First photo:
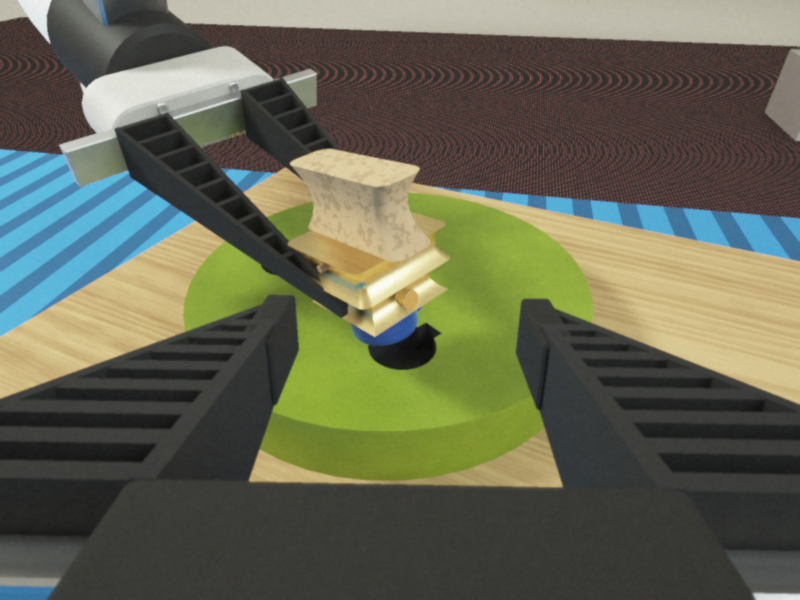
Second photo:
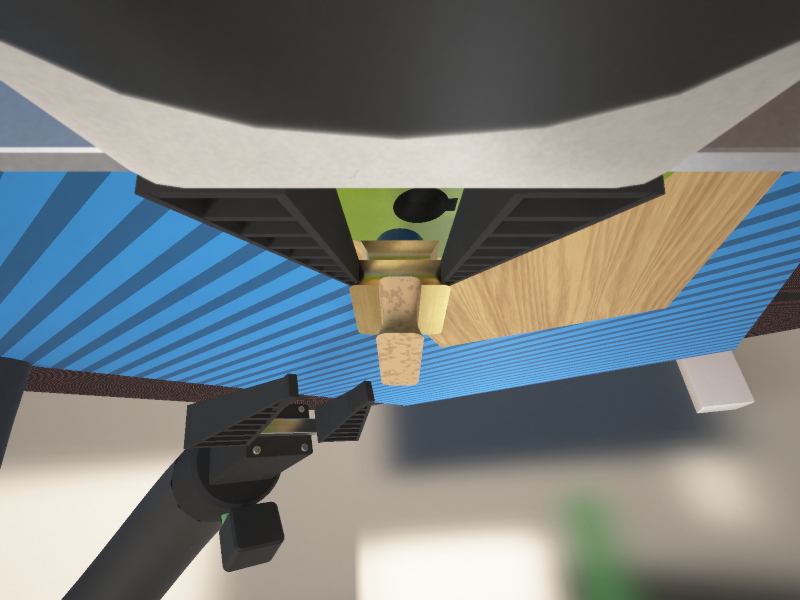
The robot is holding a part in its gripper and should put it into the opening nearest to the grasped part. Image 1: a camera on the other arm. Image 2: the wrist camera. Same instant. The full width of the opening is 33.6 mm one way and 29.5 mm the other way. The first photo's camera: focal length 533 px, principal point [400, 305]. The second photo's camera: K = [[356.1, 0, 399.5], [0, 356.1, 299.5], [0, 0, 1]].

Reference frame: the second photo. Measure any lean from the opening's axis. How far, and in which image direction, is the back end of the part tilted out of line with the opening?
3° to the left
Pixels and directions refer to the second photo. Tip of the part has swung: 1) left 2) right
2
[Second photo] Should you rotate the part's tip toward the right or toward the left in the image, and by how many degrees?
Toward the left, 3°
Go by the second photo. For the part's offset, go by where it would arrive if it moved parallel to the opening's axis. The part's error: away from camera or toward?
Away from the camera.
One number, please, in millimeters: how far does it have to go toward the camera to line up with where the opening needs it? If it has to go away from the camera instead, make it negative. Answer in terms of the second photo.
+3.0 mm
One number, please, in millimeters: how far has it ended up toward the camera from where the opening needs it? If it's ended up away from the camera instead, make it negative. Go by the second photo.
-3.0 mm
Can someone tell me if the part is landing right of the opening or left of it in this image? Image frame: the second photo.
It's landing left of it.
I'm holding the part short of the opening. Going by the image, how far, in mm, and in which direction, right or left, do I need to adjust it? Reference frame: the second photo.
13.0 mm, right
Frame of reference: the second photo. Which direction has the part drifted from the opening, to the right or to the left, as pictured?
It has drifted to the left.
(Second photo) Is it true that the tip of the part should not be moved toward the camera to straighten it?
No
